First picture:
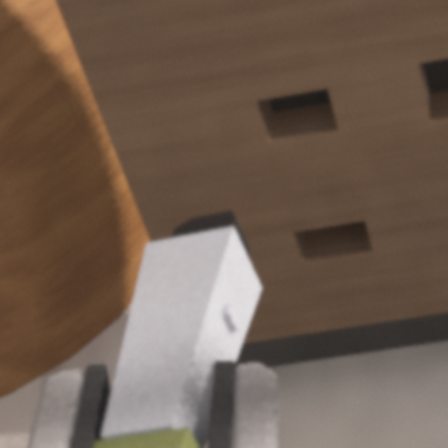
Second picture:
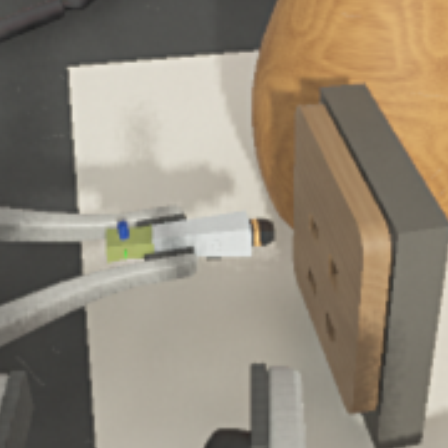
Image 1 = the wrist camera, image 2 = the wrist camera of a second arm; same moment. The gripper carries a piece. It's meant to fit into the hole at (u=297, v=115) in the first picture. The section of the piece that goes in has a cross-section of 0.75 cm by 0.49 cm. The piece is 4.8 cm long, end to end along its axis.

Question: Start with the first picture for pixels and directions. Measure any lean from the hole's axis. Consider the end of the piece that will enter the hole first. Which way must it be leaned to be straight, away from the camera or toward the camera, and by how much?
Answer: Away from the camera, 2°

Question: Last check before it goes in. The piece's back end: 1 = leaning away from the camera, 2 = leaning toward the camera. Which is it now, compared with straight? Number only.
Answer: 1

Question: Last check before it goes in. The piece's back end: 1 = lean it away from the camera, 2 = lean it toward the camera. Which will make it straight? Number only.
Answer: 2

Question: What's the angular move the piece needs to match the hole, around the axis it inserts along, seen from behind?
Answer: 6 degrees clockwise

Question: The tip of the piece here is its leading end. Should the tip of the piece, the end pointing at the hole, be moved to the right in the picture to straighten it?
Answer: No

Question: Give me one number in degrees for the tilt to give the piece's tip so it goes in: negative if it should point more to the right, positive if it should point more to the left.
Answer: +5°

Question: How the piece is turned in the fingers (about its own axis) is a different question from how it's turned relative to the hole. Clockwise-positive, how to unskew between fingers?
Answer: +17°

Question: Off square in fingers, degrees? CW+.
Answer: -17°

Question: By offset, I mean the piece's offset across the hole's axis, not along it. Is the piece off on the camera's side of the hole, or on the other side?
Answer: the other side

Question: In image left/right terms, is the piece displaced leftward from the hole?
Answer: Yes

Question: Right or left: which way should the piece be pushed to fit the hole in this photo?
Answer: It should be pushed to the right.
